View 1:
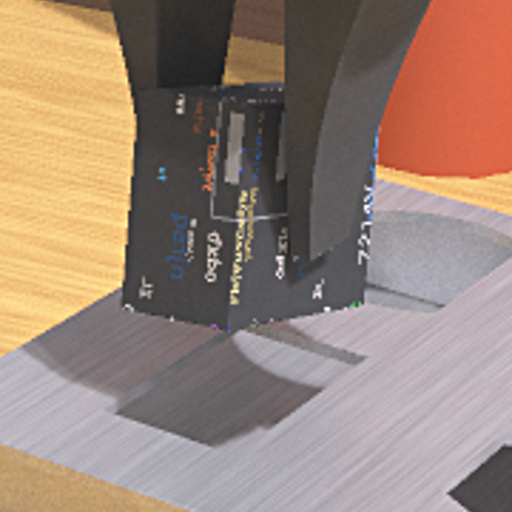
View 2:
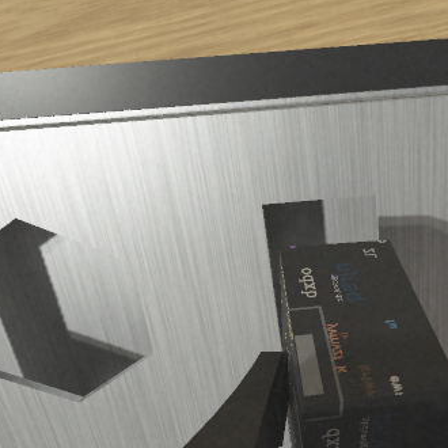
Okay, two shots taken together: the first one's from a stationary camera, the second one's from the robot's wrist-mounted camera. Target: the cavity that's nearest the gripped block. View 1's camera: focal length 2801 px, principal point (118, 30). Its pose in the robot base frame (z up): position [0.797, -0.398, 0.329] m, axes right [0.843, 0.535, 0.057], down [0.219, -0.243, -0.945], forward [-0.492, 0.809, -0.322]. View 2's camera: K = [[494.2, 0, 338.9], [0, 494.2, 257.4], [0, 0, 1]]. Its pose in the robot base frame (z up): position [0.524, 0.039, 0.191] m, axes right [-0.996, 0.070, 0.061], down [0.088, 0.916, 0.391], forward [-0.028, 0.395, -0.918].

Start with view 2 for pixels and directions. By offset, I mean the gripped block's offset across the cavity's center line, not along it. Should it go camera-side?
Yes.
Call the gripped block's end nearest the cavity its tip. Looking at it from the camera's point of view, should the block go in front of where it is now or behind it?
front
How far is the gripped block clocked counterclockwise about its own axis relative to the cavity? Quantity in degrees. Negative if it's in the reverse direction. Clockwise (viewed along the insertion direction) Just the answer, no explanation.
-4.8
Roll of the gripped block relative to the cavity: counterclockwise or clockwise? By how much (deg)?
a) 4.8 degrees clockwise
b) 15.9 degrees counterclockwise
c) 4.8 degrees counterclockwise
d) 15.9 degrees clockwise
a
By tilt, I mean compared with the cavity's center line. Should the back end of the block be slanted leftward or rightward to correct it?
It should be slanted leftward.
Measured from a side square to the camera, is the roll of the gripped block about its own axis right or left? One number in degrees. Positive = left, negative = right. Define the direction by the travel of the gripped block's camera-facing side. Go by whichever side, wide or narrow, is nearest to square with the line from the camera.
-12.2
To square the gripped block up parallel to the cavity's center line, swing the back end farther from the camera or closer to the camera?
Closer
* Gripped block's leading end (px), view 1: (244, 307)
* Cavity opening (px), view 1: (238, 382)
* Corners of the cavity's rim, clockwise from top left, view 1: (101, 409), (241, 317), (368, 357), (234, 454)
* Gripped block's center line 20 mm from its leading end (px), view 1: (252, 219)
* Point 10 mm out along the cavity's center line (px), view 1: (241, 342)
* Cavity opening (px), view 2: (327, 293)
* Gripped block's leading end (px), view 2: (331, 325)
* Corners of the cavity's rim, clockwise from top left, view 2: (261, 204), (377, 194), (384, 368), (285, 377)
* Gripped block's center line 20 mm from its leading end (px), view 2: (345, 378)
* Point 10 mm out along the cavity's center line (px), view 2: (329, 308)
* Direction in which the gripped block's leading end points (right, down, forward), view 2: [-0.18, -0.57, 0.80]
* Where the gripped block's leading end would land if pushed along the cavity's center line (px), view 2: (329, 295)
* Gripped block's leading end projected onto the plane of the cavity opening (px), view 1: (239, 381)
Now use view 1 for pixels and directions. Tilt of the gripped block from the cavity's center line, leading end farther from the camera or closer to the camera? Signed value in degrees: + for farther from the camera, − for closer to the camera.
-14.2
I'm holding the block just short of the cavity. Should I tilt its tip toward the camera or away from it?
Away from the camera.
